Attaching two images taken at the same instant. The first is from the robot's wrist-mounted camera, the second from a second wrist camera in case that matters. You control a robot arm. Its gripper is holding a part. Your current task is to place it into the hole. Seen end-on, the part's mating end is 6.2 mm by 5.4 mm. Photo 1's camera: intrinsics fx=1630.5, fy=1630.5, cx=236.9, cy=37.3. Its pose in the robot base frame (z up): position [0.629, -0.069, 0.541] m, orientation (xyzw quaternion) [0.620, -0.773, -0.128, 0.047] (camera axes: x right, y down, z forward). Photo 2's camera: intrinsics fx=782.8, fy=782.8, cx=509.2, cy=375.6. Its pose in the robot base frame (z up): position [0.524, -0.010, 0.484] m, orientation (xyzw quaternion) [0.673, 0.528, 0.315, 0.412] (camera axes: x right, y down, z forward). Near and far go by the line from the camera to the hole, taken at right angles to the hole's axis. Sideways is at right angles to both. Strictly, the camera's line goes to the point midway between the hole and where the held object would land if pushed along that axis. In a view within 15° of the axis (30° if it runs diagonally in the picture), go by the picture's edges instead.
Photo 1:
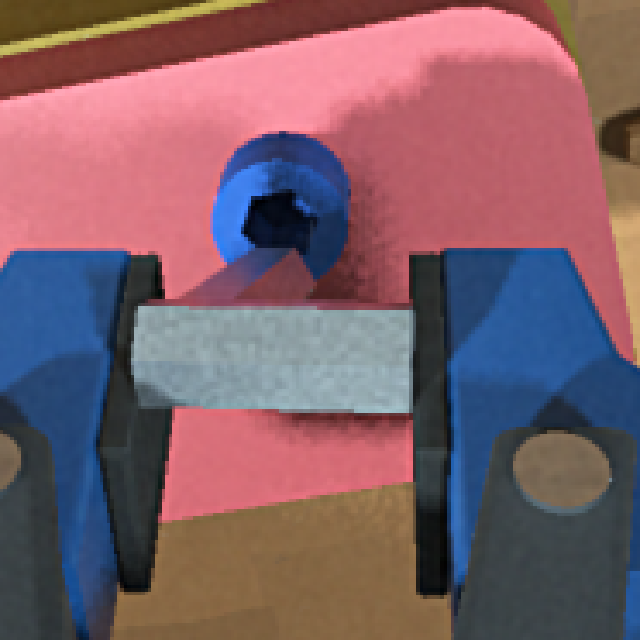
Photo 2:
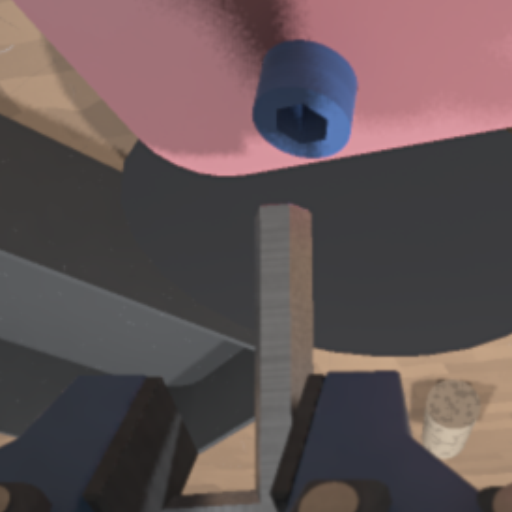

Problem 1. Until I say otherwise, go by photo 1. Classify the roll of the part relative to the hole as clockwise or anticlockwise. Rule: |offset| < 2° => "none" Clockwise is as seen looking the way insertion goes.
clockwise

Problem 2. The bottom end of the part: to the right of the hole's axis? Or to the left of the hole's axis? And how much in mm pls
0.4 mm right

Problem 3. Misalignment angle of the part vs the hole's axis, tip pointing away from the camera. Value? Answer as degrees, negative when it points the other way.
+16

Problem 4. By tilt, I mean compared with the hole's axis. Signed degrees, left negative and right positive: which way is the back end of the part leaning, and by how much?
-6°

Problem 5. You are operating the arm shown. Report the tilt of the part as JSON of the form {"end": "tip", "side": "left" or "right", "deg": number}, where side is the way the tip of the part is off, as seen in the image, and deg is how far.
{"end": "tip", "side": "right", "deg": 6}
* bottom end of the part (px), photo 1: (275, 283)
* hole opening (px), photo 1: (279, 225)
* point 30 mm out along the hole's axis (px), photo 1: (251, 397)
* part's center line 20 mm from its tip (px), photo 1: (235, 320)
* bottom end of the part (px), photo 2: (283, 212)
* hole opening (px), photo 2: (302, 124)
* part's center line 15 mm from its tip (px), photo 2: (284, 345)
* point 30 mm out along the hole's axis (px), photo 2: (261, 349)
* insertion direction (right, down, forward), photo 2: [0.01, -0.89, 0.46]
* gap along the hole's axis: 12.6 mm
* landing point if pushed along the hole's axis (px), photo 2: (298, 126)
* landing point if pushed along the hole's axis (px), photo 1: (285, 221)

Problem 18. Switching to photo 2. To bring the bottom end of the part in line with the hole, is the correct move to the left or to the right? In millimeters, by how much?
0.3 mm right
